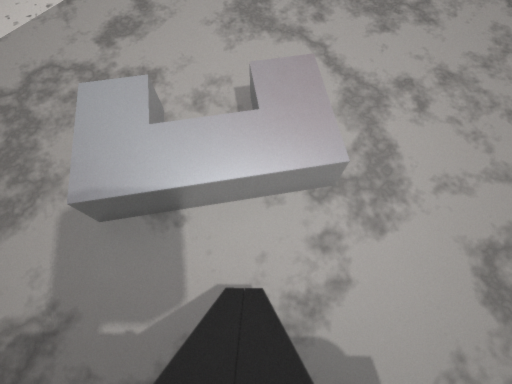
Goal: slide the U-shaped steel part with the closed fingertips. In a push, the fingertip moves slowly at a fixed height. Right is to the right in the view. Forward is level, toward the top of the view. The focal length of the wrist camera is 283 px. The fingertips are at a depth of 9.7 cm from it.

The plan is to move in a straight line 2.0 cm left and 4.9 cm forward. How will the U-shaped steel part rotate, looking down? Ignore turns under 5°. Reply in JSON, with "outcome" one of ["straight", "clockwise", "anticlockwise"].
{"outcome": "clockwise"}

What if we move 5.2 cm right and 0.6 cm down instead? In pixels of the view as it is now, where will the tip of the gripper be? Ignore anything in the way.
(387, 299)

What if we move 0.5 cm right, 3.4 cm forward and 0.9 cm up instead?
(259, 195)

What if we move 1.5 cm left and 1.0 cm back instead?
(197, 331)
